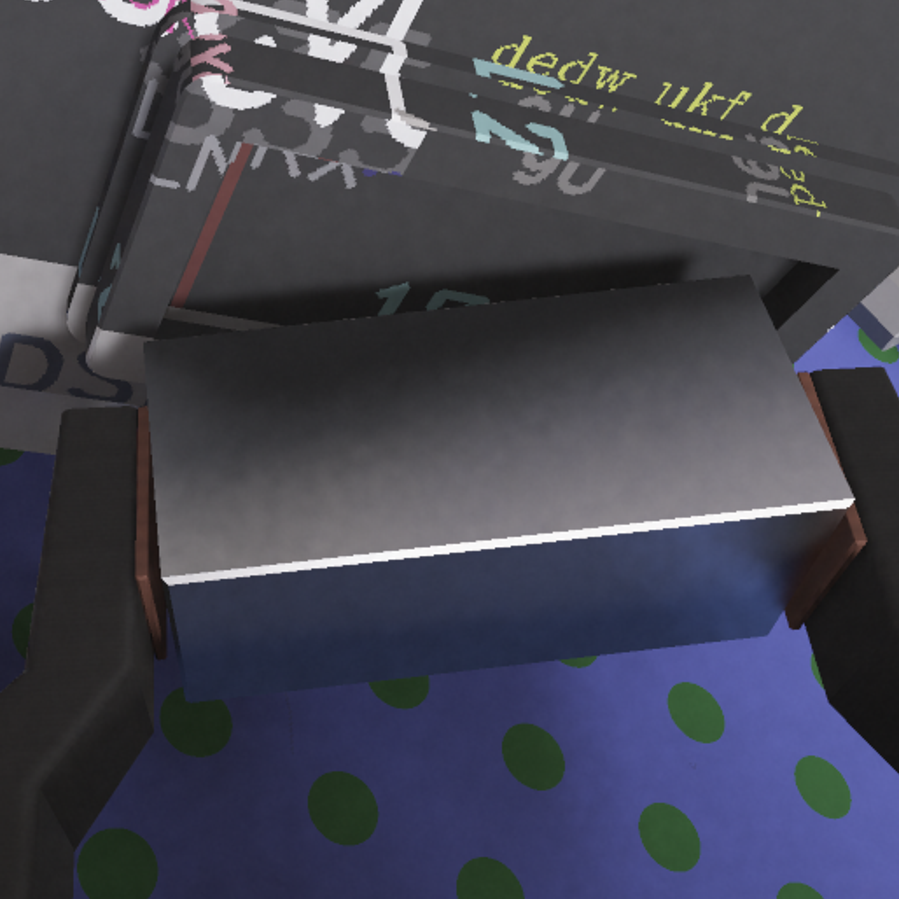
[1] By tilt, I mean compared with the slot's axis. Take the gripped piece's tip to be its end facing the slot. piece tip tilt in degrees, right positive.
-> -2

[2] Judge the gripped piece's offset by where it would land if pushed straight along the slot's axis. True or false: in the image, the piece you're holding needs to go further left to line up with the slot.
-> False

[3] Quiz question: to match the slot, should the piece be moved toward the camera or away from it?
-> Toward it

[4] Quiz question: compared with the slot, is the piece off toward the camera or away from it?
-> Away from it

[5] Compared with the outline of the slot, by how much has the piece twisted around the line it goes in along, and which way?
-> Anticlockwise, 21°.

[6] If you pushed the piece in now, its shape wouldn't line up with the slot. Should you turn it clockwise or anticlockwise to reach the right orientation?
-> Turn it clockwise.

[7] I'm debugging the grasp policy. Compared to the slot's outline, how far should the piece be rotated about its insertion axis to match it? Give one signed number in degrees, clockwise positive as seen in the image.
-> 21°
